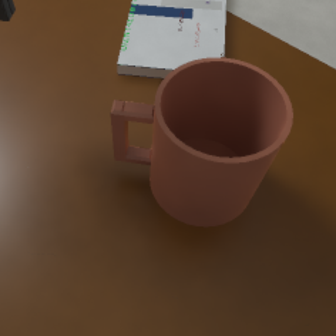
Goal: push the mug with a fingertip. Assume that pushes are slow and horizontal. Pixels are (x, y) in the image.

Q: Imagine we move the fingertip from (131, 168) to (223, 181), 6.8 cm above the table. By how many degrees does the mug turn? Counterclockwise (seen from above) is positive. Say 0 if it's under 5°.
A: 24
